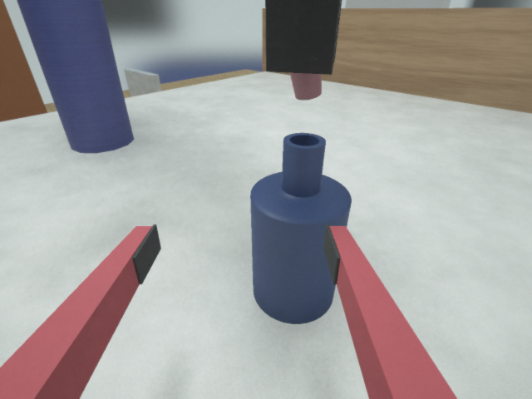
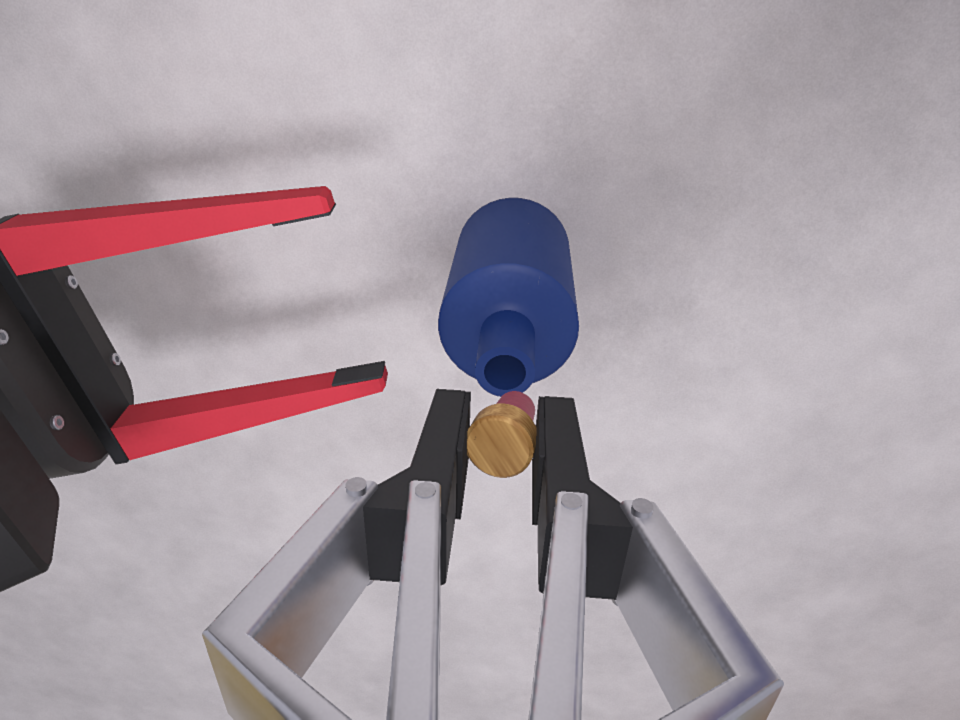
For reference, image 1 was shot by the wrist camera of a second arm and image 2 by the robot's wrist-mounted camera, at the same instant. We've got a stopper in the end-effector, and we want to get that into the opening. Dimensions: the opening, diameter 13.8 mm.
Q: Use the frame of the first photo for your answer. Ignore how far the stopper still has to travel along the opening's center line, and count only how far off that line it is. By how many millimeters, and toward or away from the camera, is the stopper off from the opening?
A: 4 mm away from the camera.

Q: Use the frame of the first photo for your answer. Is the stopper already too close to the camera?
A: No

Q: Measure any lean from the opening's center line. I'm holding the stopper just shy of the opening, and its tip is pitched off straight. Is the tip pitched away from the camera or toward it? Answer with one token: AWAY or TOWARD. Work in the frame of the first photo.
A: AWAY

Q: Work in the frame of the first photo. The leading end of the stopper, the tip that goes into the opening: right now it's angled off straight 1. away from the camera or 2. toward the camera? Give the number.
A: 1

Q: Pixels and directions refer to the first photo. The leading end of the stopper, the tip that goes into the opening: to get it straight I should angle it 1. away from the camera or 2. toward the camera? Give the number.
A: 2

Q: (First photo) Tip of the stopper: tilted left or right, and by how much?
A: Right by 11°
